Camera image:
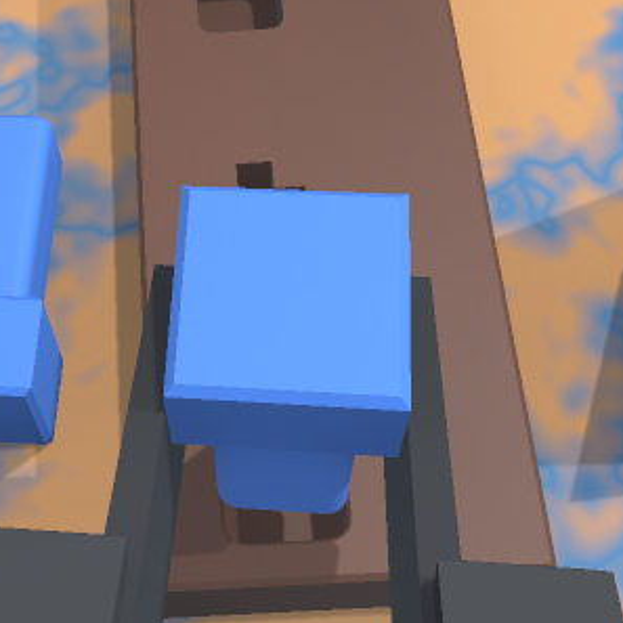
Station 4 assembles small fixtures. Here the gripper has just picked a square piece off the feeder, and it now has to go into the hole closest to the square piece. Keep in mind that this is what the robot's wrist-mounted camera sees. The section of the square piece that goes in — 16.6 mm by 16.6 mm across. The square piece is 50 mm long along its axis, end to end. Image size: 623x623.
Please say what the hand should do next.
Roll the square piece 7° anticlockwise, as seen from its tail end. Then slide it straight in.
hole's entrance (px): [282, 480]
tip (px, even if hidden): [283, 450]
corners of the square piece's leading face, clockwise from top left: [232, 396], [339, 402], [337, 508], [225, 500]
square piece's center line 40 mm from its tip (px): [288, 328]
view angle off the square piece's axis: 18°
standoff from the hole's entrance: 12.5 mm
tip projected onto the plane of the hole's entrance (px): [282, 479]
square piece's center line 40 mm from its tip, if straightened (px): [290, 327]
